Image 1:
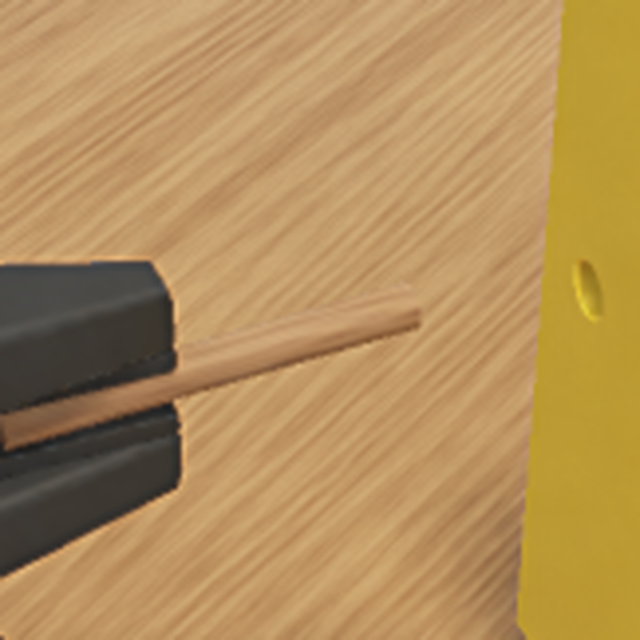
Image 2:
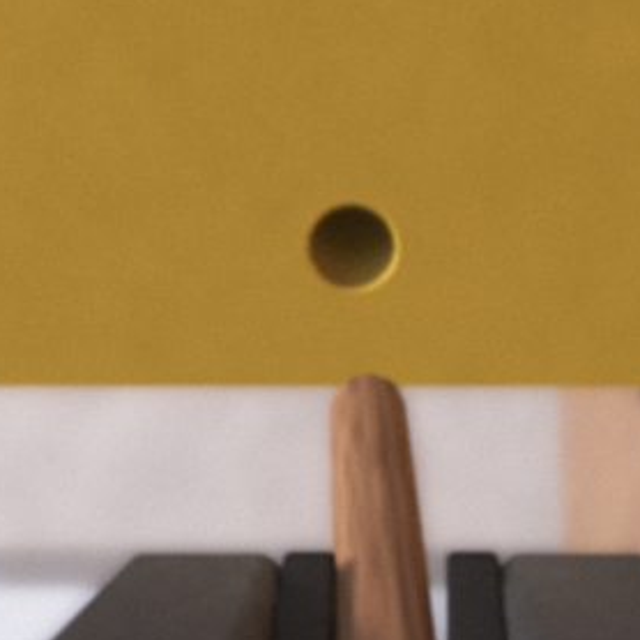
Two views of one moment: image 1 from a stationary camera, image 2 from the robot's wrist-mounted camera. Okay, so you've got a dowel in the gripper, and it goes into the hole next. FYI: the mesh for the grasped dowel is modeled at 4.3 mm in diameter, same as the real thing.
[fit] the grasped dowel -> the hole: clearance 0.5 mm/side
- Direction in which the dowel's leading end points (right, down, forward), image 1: [0.91, -0.30, 0.27]
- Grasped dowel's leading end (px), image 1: (411, 305)
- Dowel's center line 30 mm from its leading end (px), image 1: (89, 398)
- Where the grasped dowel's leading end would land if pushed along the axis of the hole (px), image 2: (372, 326)
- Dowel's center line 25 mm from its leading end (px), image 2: (384, 617)
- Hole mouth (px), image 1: (588, 289)
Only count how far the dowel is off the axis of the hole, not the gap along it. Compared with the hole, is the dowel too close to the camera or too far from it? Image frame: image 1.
Too far
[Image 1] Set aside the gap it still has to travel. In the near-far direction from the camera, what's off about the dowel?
It's too far from the camera.
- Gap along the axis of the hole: 15 mm
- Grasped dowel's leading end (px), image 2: (368, 411)
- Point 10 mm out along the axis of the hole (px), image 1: (486, 315)
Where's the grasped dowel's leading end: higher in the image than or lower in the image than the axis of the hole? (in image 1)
Higher
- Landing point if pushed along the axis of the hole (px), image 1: (563, 267)
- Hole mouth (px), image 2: (352, 247)
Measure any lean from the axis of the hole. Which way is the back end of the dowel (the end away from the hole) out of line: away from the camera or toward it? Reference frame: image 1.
Away from the camera
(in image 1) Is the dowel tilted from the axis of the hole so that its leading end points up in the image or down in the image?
Up
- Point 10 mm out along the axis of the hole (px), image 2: (347, 296)
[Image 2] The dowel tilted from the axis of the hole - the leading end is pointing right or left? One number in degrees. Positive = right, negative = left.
-3
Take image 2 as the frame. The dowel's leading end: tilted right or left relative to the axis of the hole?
Left
